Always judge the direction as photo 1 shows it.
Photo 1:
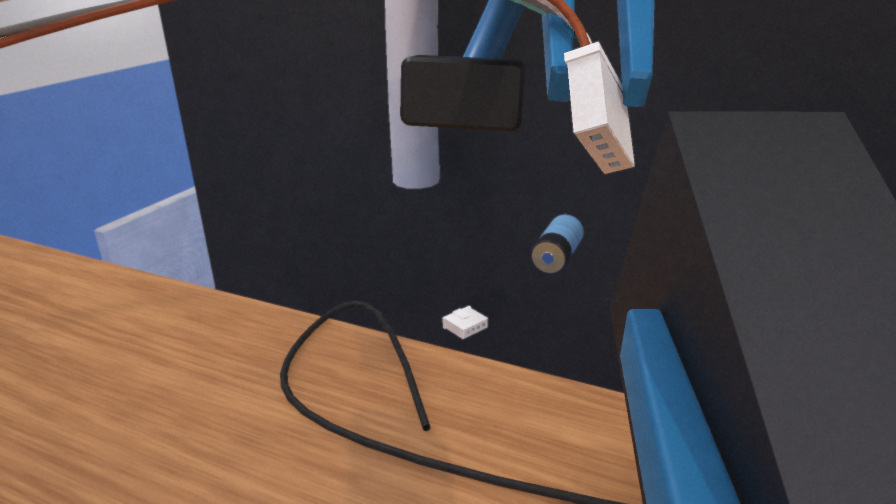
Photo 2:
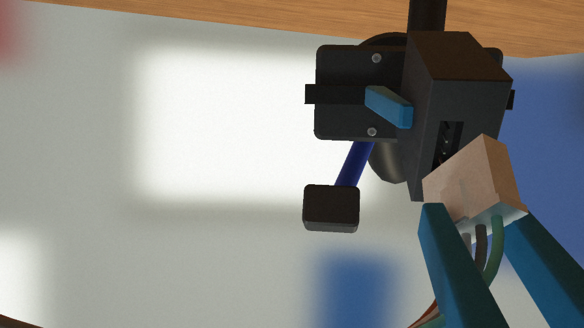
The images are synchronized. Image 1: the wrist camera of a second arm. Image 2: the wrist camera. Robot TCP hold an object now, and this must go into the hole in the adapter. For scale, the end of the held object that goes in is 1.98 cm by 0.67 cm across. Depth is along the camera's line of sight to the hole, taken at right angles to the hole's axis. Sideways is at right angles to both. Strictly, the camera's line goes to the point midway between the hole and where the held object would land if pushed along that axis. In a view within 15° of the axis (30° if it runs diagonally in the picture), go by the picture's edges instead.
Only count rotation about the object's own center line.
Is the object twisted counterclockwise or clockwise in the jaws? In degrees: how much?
26° counterclockwise

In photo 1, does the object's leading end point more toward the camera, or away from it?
Toward
